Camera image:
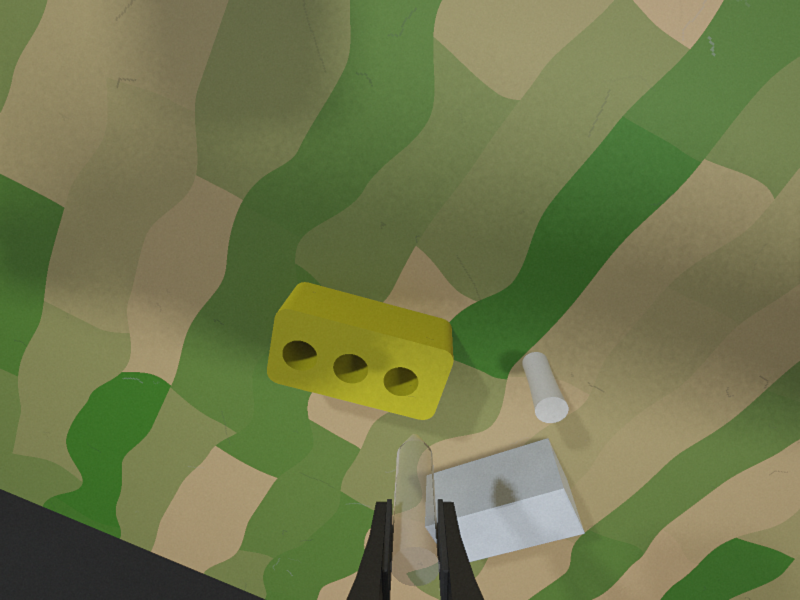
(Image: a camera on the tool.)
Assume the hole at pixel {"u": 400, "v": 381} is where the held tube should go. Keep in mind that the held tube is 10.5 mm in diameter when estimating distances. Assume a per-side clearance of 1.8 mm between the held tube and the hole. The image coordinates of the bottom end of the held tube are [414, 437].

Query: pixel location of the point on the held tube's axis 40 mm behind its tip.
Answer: [415, 537]
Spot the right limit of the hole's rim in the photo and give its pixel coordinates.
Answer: [418, 383]
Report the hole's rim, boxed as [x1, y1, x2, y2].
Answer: [383, 367, 418, 396]
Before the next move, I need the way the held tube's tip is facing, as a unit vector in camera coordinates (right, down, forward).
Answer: [0.02, -0.28, 0.96]
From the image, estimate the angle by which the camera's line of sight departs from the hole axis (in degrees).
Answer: 36°
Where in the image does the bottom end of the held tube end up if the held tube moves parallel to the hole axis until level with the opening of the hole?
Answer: [419, 366]
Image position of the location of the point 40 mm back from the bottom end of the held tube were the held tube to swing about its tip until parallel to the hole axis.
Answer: [406, 557]
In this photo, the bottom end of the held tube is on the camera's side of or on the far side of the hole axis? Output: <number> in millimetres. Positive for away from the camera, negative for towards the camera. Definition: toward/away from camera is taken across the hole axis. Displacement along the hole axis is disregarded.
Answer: -8.2
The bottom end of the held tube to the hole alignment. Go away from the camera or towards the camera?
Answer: away
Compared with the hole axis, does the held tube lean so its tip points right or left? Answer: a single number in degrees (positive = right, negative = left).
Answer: -2
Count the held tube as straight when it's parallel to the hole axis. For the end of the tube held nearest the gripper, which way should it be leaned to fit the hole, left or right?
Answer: left
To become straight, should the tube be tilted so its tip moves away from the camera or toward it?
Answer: It should be tilted so its tip moves toward the camera.
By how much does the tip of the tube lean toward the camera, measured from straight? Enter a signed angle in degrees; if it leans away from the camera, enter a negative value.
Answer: -10°
